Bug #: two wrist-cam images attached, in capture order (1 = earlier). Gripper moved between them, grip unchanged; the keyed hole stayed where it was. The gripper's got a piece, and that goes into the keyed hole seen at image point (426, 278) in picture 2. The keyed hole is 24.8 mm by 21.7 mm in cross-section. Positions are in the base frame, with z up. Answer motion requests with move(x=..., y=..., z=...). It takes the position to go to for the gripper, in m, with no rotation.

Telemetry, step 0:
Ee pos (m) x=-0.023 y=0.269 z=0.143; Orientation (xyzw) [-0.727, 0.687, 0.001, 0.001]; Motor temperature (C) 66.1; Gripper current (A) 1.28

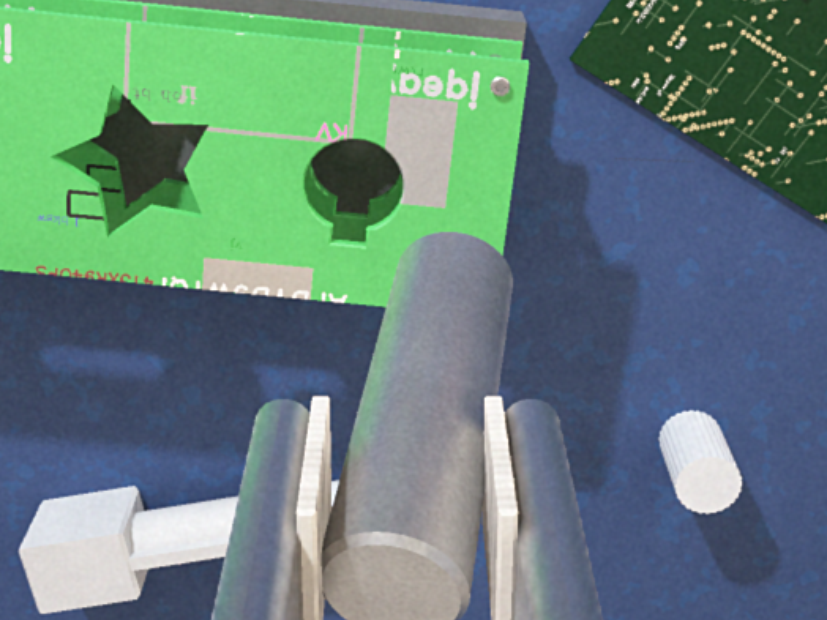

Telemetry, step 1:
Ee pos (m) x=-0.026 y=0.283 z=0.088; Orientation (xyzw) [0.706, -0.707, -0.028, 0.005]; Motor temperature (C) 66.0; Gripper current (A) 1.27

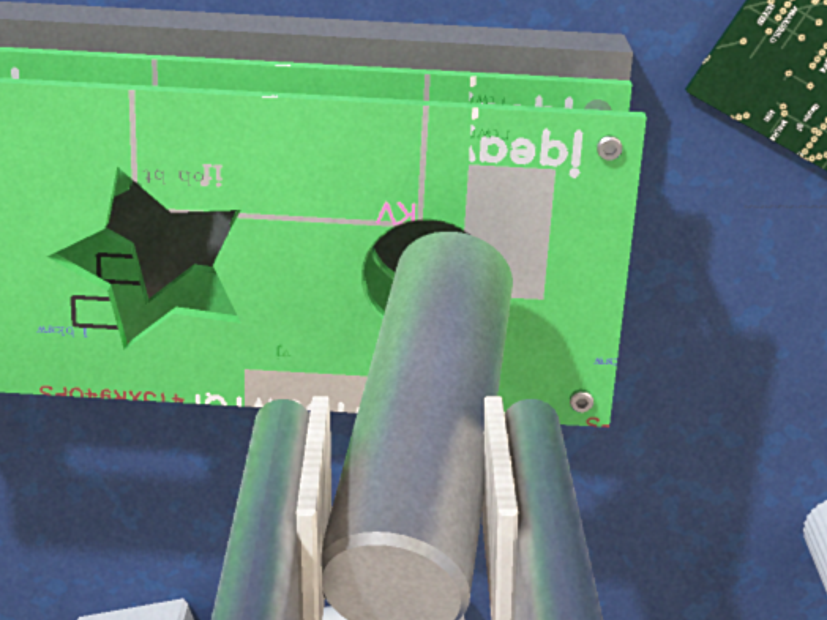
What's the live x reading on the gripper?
-0.026
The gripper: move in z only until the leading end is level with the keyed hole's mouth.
move(x=-0.026, y=0.283, z=0.079)
